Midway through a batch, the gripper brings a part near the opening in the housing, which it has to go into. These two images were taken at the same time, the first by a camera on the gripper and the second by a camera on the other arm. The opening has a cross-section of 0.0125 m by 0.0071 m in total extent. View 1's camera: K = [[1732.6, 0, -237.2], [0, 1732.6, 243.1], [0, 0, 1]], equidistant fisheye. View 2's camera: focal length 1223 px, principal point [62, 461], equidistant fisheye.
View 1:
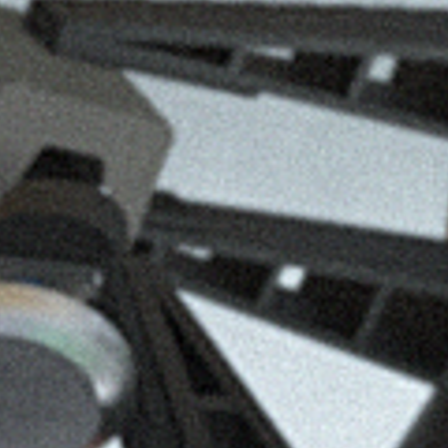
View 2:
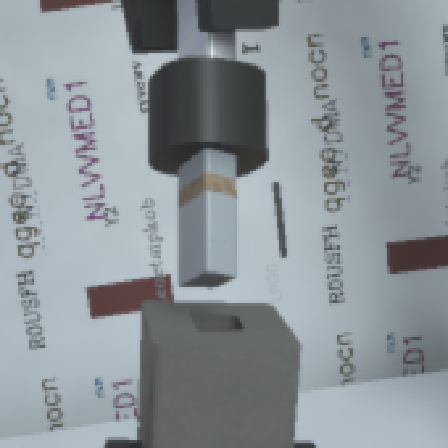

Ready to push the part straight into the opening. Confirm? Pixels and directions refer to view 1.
Not yet. Tilt the part's tail end 24° right and 7° down in the image, pivoting on its leading end. Twist it 16° clockwise, as seen from its tail end. Move the part 1 mm right and 1 mm up in the image. Then push it straight in.
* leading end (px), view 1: [74, 203]
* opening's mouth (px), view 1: [66, 175]
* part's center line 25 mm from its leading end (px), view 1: [51, 265]
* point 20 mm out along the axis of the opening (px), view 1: [112, 241]
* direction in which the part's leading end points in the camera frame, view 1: [0.27, -0.31, 0.91]
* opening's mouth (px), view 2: [217, 322]
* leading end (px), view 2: [209, 281]
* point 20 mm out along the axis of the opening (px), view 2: [223, 186]
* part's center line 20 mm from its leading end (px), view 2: [208, 150]
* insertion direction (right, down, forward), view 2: [-0.01, 0.94, 0.35]
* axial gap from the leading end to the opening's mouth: 6 mm
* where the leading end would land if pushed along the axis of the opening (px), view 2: [207, 321]
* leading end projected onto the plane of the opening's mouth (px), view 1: [61, 184]
